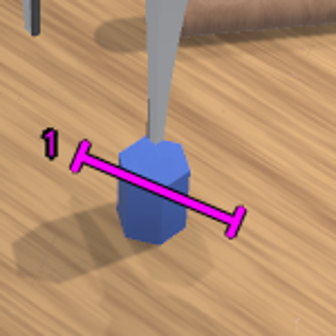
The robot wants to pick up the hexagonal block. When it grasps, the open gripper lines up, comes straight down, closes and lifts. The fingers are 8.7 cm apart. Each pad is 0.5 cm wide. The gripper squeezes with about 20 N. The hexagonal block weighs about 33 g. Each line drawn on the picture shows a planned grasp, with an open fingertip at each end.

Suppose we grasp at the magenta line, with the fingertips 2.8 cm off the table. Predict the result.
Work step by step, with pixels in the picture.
Open fingertips: (80, 156) and (235, 222)
Way in: clear.
The fingers overlap it by 1.4 cm from their tips.
Width at the pads: 3.3 cm
Once gripped, the pads press on it about 10° from head-on.
Weight: about 33 g
Center of mass: (152, 191), 0.4 cm horizontally from the middle of where it's gripped
The pads can hold that.
Answer: It's held firmly, and lifts cleanly.
